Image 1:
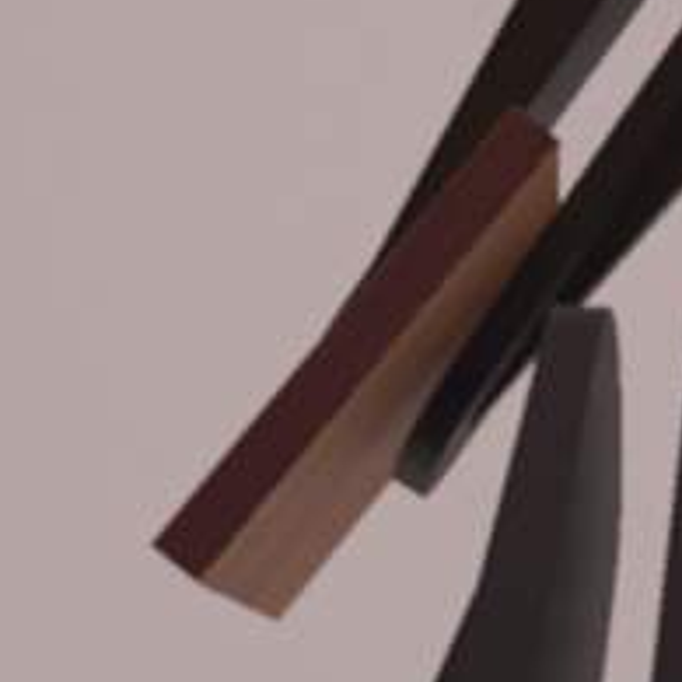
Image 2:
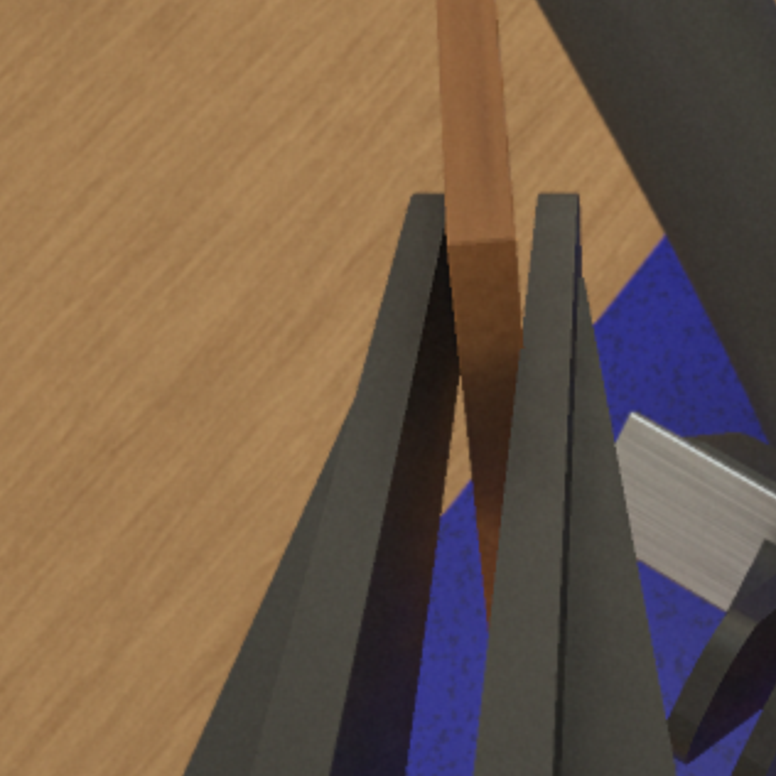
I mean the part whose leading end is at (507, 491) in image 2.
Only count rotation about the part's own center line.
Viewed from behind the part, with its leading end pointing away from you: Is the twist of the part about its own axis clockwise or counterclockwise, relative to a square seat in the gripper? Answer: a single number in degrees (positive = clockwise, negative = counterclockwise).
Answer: -6
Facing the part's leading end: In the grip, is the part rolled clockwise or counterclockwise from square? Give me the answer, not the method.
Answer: Clockwise
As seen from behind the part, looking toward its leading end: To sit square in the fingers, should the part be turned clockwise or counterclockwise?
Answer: Clockwise
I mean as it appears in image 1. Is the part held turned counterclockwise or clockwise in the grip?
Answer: Clockwise
